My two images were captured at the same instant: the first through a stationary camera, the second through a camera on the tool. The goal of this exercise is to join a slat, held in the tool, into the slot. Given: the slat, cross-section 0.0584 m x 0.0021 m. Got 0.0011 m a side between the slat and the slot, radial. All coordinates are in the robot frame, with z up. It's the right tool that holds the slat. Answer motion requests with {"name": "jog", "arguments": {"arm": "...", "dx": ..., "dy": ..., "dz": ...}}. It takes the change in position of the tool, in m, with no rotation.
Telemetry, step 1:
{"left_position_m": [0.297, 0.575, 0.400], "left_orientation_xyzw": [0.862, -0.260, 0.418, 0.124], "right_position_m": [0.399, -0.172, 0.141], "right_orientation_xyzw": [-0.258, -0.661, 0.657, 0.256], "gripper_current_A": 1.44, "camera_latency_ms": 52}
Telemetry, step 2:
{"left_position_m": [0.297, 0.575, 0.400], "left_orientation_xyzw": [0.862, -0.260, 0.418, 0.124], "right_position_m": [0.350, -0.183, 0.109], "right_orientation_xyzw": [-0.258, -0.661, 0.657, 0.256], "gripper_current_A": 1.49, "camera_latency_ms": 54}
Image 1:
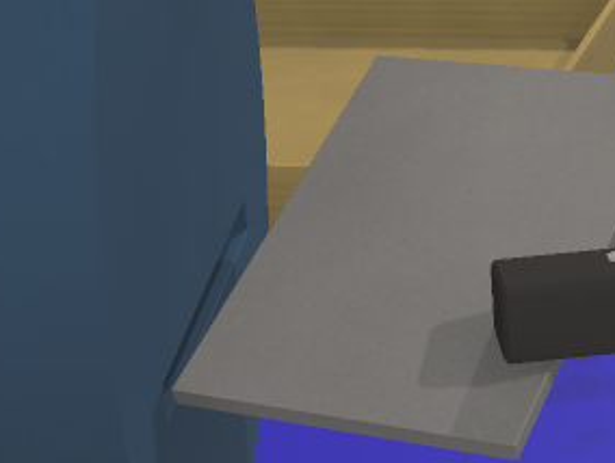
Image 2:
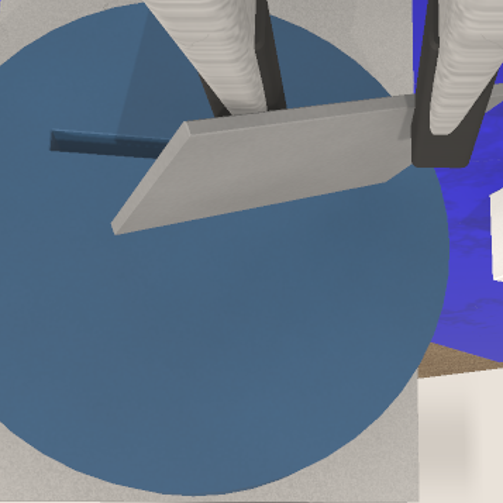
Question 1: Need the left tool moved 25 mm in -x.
{"name": "jog", "arguments": {"arm": "left", "dx": -0.025, "dy": 0.000, "dz": 0.000}}

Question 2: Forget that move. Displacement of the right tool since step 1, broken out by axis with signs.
[-0.049, -0.011, -0.032]

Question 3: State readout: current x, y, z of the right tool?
[0.350, -0.183, 0.109]
